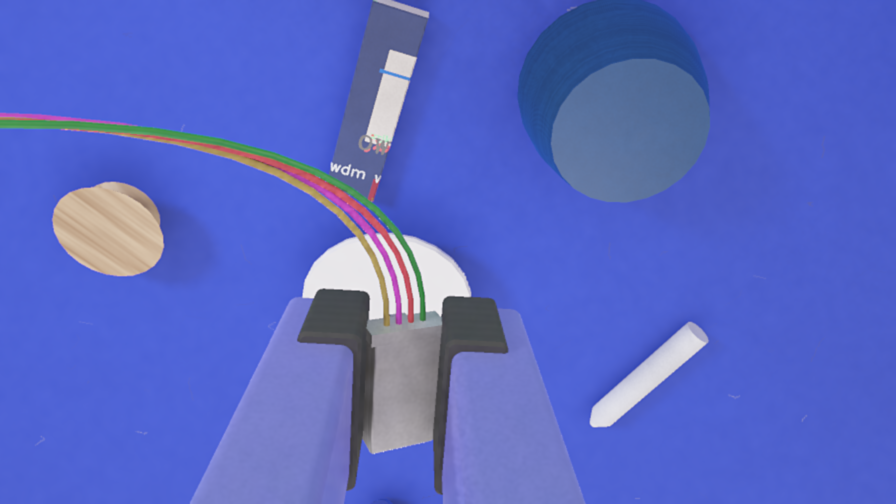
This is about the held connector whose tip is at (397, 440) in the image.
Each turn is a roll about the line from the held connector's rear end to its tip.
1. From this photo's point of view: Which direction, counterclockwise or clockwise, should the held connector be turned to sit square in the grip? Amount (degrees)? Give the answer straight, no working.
Clockwise, 24°
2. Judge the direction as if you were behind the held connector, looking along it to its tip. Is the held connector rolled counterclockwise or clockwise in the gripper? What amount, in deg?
Counterclockwise, 24°
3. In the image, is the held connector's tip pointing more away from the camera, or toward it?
Away
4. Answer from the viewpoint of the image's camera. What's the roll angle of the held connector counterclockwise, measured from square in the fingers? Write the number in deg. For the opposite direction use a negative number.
24
